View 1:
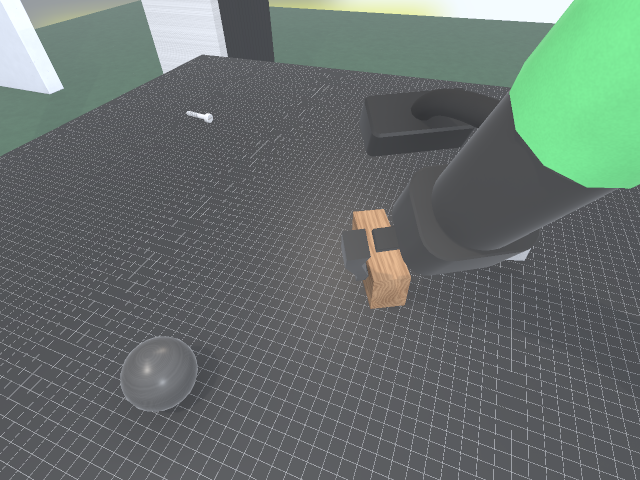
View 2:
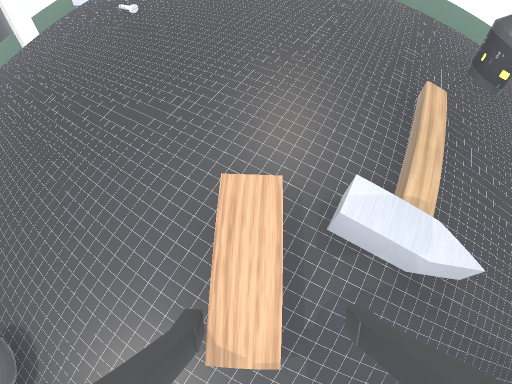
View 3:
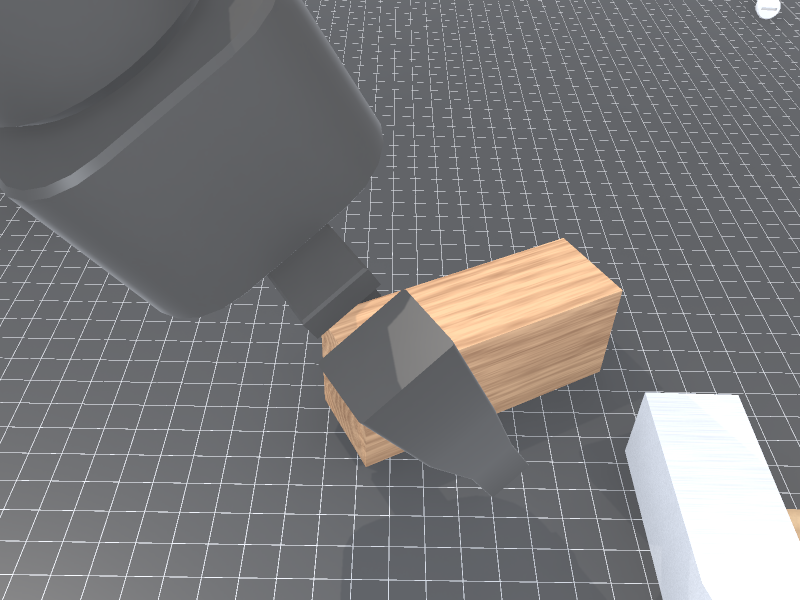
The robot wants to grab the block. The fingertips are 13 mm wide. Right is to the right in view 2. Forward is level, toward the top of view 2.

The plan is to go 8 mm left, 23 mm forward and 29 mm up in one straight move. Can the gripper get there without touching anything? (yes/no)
yes
